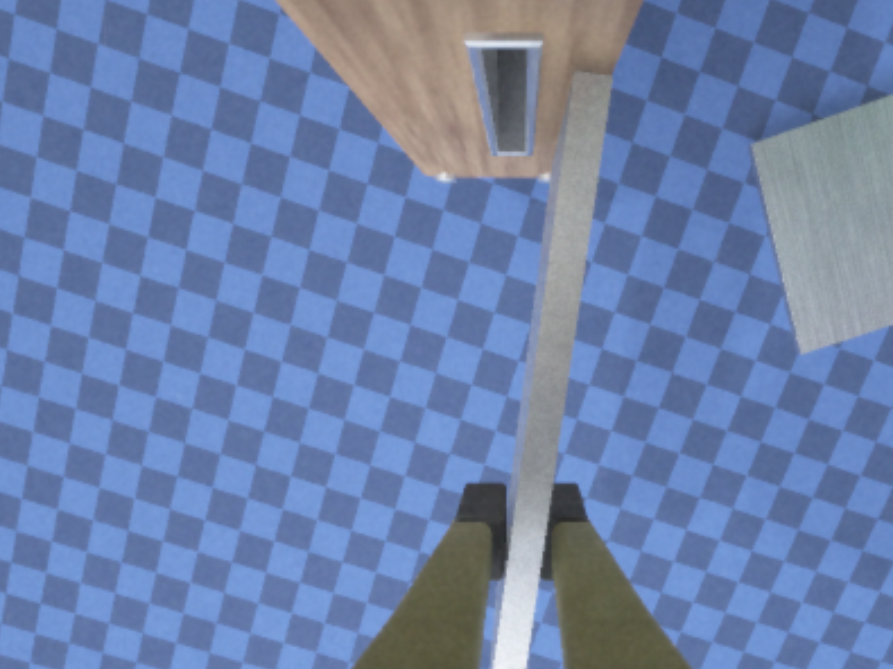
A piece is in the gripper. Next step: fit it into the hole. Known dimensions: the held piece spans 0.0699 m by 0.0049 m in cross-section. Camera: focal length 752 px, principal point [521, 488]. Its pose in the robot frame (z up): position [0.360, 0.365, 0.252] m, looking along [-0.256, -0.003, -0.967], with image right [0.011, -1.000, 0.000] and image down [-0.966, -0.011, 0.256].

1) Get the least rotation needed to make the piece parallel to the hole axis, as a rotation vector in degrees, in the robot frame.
[0, 0, 8]
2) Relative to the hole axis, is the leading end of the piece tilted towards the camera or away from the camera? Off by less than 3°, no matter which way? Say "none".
none
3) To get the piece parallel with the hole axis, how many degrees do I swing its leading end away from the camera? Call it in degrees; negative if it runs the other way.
-1
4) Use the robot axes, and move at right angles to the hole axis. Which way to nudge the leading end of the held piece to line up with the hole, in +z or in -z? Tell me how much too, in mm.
+z, 6.9 mm
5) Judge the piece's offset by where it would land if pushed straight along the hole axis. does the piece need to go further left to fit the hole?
yes
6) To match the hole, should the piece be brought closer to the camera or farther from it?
Closer
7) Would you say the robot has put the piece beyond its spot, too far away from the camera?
Yes
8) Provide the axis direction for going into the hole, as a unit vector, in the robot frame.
[1.00, 0.01, 0.00]
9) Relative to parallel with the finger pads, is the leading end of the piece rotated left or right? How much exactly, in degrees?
right, 8°
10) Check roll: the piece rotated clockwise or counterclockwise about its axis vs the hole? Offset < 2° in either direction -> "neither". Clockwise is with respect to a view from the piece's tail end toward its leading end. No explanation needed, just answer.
neither
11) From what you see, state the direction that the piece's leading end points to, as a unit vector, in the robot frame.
[0.99, -0.12, -0.01]
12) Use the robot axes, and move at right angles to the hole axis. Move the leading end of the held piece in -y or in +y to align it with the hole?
+y
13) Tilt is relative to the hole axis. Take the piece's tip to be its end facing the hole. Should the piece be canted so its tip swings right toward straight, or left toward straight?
Left
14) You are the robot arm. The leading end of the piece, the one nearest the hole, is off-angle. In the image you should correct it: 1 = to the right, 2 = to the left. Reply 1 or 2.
2
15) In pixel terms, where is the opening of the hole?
[509, 117]
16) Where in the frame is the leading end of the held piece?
[574, 130]
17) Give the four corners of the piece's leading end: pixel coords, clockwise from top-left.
[574, 68], [613, 74], [575, 165], [552, 162]
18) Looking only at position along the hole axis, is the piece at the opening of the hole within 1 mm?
yes
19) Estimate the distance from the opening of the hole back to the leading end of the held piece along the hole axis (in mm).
0.6 mm
